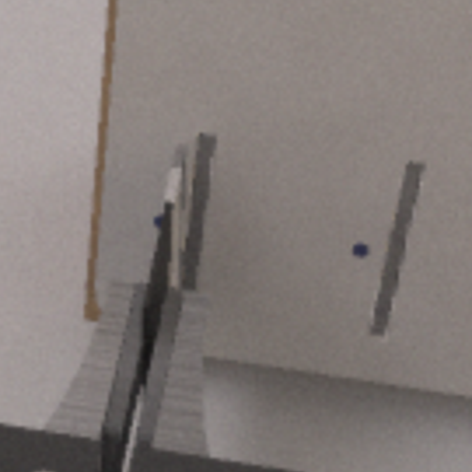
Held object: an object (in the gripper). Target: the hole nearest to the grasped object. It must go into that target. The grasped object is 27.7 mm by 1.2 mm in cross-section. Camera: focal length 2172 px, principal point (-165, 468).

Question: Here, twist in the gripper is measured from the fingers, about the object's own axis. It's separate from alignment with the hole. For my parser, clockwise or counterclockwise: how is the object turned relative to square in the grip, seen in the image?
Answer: counterclockwise

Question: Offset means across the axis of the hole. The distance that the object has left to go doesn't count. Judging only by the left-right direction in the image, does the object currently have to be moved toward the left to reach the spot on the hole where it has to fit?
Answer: No

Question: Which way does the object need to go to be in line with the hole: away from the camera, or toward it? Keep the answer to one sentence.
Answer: It needs to go toward the camera.

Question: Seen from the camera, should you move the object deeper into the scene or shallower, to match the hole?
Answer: Shallower

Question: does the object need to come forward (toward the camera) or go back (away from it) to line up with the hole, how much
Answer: forward, 2 mm

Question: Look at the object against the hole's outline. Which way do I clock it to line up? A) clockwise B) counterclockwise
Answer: A

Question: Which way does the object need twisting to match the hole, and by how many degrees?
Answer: Clockwise, 4°

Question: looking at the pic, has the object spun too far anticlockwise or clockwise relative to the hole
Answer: anticlockwise
